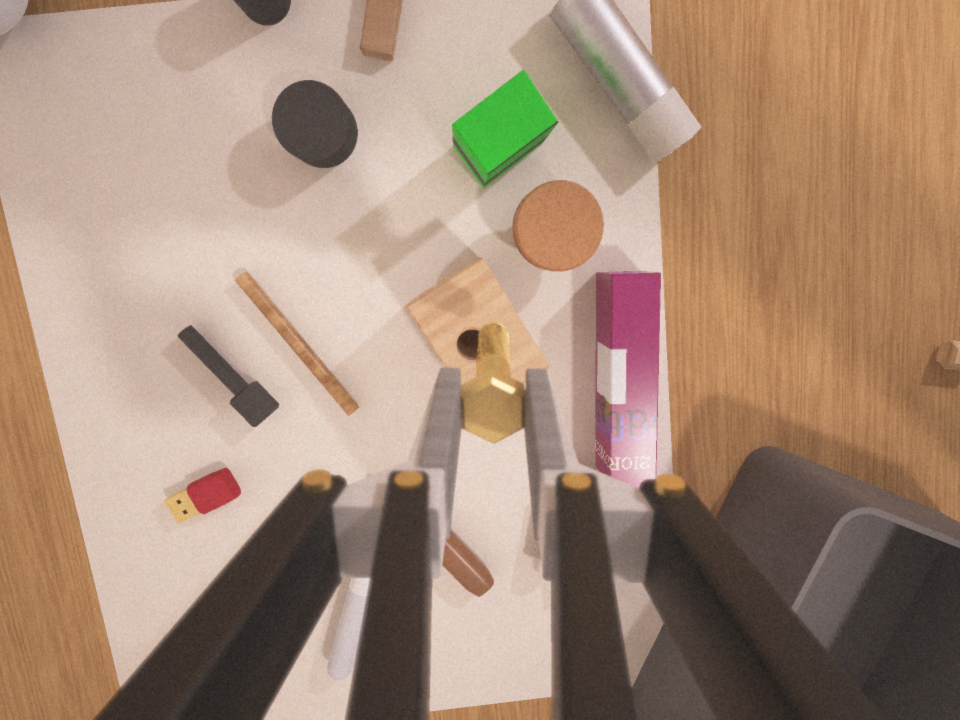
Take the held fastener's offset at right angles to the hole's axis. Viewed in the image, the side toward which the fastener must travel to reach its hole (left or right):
Left
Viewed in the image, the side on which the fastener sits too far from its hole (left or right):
Right
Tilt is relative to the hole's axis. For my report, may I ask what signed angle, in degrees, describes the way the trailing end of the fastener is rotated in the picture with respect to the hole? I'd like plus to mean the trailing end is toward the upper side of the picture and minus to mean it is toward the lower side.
-12°
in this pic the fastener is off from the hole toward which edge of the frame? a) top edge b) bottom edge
a
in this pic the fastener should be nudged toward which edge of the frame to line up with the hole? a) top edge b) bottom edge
b
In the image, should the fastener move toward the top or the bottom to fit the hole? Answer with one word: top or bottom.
bottom
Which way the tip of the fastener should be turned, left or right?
It should be turned to the left.
